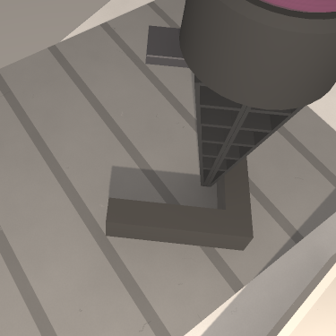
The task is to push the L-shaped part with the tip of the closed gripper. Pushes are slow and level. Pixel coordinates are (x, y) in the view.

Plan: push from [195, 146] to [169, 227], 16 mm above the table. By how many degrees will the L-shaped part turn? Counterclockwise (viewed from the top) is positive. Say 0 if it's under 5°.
9
